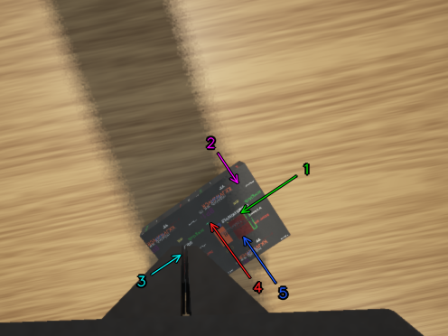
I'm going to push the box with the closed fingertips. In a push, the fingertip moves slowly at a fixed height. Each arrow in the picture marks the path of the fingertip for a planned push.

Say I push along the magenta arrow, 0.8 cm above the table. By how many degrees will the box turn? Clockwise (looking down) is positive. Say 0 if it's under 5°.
16
